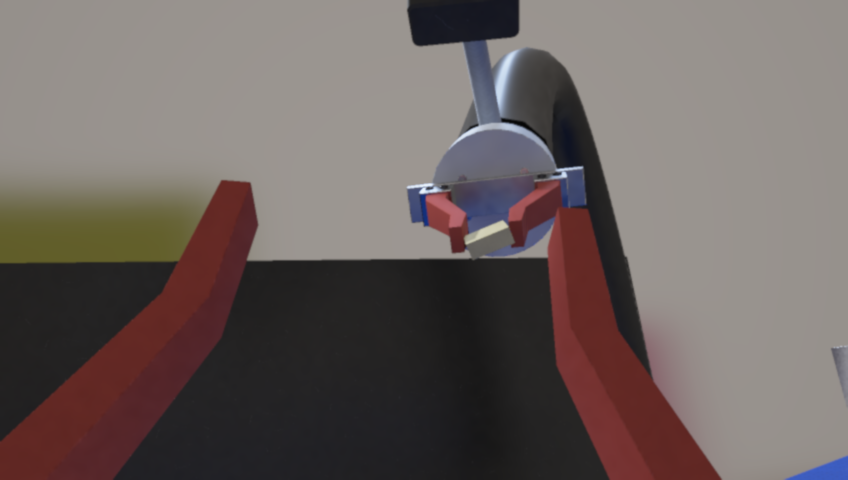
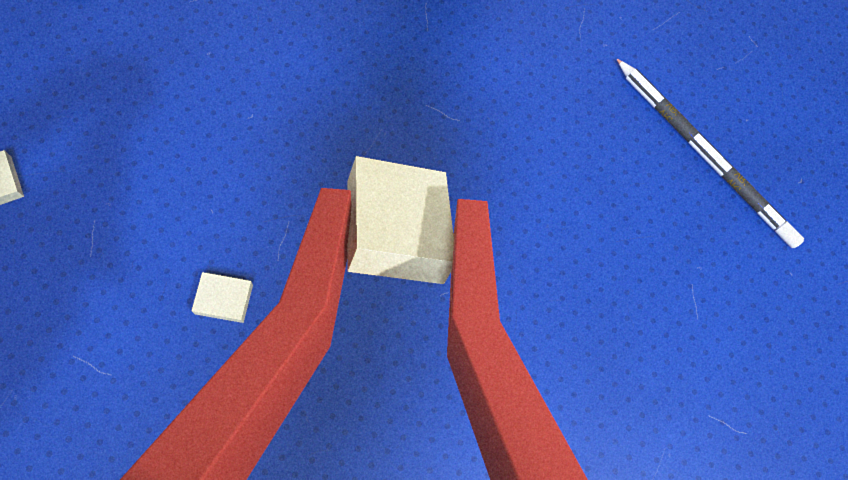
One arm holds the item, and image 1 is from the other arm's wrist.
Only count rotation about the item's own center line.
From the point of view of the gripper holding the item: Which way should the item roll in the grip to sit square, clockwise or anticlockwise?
Anticlockwise

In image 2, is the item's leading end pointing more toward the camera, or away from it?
Away
